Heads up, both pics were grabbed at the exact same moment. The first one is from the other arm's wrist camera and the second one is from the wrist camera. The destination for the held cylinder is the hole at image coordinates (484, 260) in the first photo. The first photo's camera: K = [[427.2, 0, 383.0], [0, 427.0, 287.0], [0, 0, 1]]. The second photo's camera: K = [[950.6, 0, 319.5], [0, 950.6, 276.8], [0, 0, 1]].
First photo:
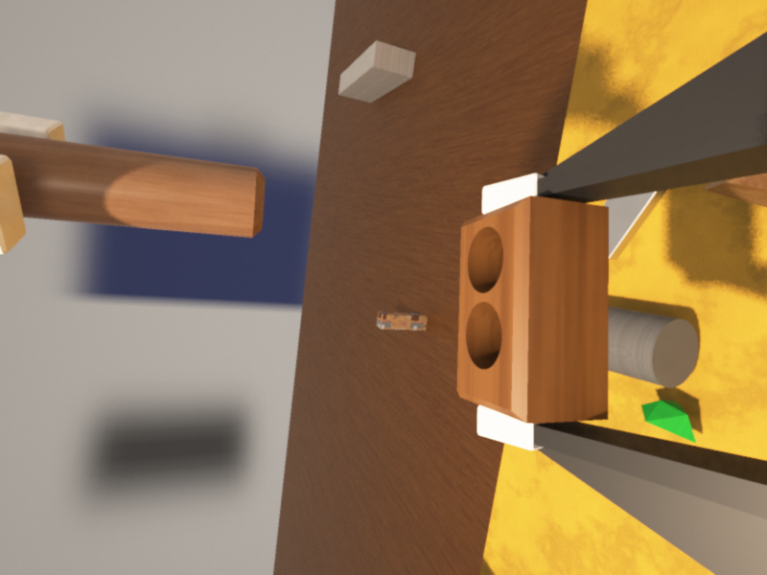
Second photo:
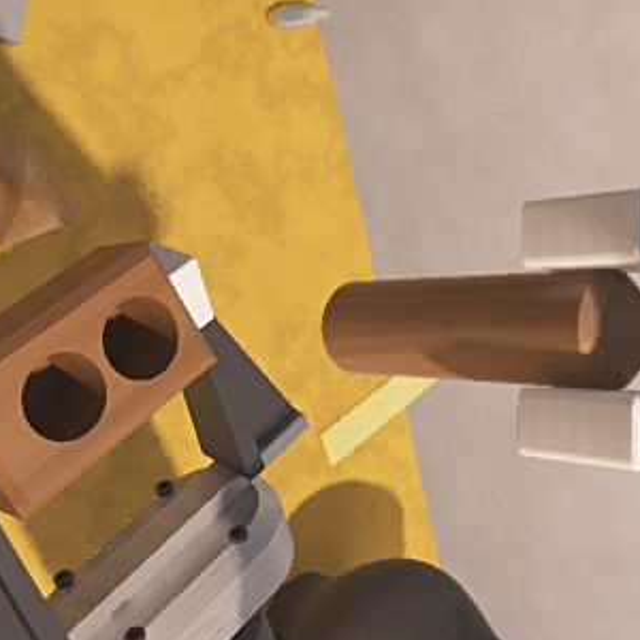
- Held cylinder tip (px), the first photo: (263, 204)
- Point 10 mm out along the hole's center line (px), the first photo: (450, 257)
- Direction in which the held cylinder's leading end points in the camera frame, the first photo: [0.95, 0.06, 0.31]
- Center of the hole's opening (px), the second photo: (141, 338)
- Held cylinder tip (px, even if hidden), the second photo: (349, 326)
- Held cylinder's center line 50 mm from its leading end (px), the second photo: (612, 329)
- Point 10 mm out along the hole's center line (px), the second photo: (165, 339)
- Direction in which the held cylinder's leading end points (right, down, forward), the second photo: [-0.63, 0.03, 0.78]
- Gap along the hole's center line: 57.2 mm
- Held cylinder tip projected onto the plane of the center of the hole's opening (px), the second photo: (173, 325)
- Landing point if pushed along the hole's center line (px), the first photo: (489, 229)
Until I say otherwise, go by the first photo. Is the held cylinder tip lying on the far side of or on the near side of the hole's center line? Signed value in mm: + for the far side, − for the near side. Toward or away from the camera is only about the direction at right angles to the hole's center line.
-0.5
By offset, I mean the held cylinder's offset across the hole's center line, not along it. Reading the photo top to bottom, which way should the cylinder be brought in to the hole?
Toward the bottom
